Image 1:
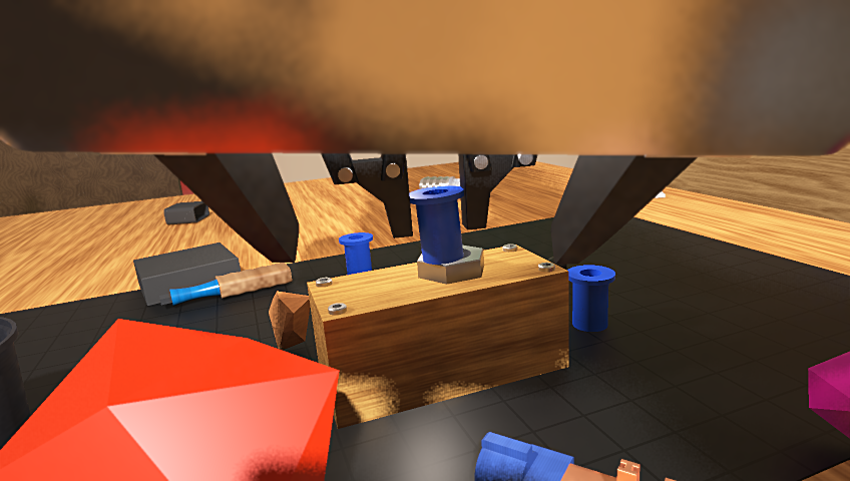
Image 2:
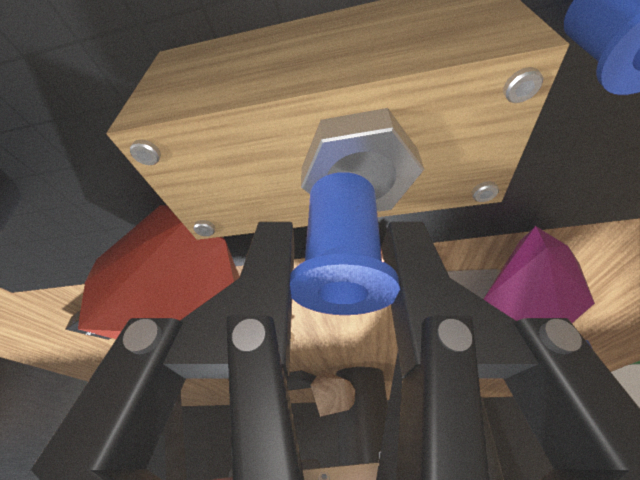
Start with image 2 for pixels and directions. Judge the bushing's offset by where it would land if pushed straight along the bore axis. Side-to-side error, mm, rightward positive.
-4.3 mm
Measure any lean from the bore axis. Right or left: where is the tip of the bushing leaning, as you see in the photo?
right
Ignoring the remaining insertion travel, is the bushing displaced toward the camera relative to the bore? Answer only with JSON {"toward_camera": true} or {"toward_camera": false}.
{"toward_camera": false}
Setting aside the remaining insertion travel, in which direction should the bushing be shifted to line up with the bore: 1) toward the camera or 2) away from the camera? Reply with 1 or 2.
1
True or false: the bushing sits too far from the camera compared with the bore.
True
